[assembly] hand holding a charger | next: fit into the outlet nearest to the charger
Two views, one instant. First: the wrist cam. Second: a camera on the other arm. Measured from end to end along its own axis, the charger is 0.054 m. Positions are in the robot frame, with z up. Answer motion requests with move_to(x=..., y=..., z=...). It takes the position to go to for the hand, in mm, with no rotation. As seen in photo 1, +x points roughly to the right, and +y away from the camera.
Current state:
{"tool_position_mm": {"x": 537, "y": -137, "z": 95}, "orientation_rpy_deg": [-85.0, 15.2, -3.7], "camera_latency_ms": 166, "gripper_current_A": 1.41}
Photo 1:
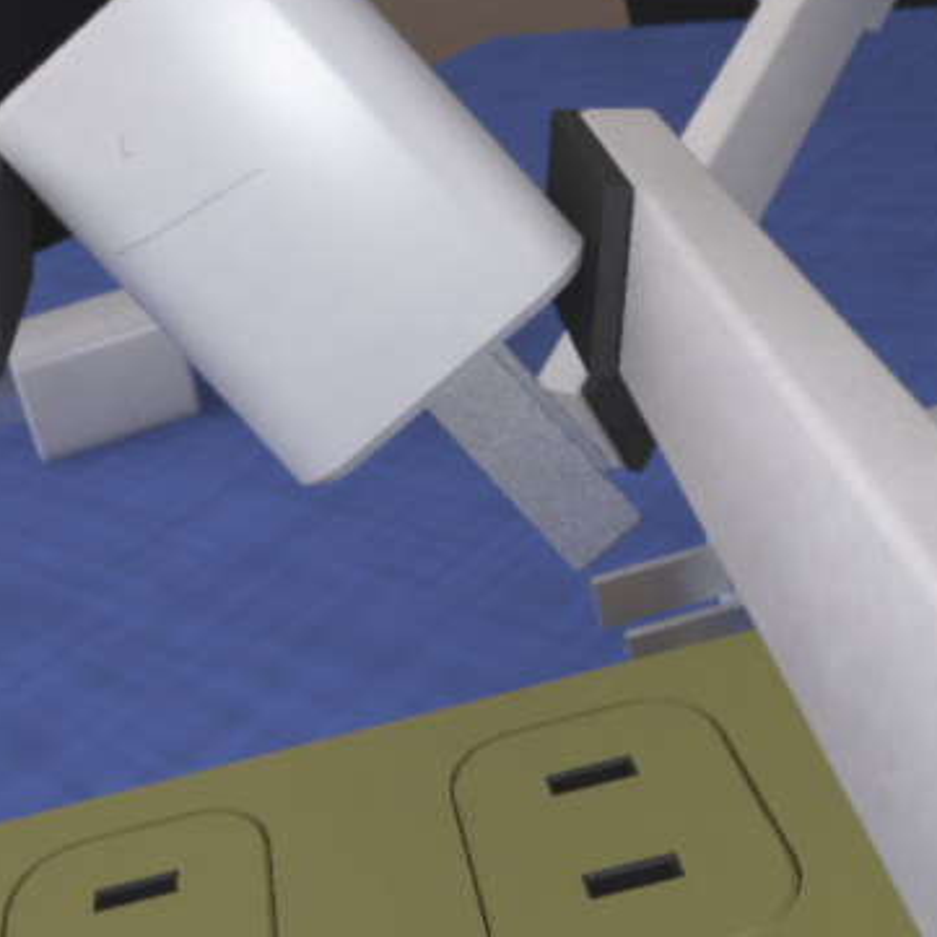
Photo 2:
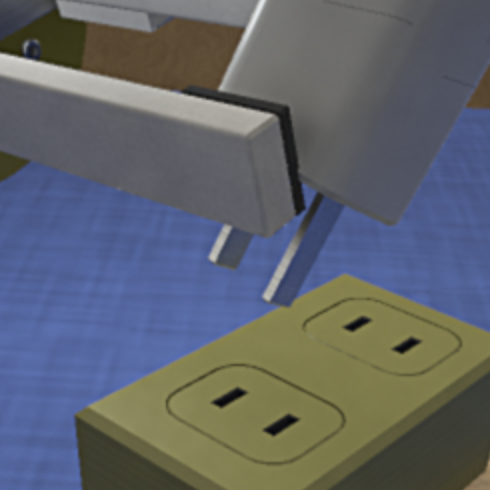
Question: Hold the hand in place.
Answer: move_to(x=537, y=-137, z=95)
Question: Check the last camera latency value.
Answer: 166 ms
